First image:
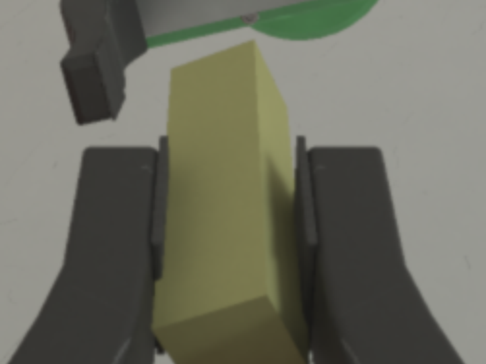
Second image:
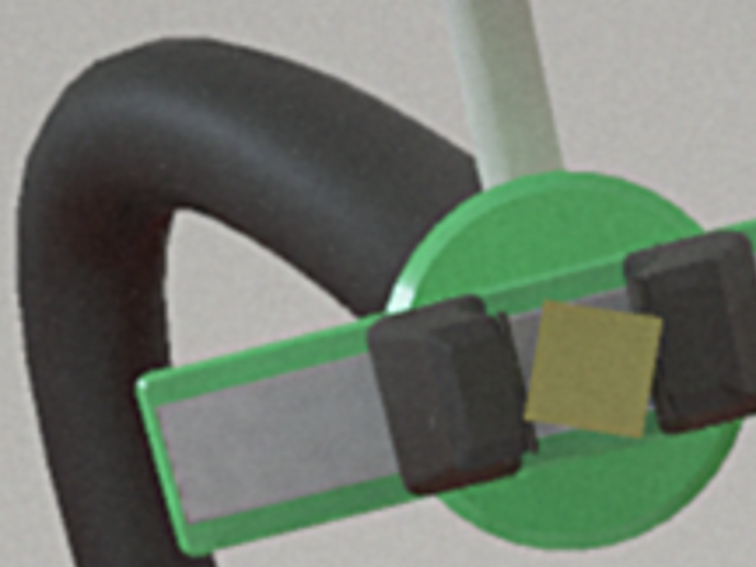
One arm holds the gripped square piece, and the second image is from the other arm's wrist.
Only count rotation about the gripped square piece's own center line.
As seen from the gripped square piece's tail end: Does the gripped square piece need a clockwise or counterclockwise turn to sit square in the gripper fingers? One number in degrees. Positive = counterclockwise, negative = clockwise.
-23
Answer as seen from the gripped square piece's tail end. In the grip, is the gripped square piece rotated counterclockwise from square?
yes
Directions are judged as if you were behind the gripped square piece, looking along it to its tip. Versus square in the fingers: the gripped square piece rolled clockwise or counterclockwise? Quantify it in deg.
counterclockwise, 23°
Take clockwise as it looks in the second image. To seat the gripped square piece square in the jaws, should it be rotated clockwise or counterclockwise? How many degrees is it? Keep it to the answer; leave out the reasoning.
counterclockwise, 23°
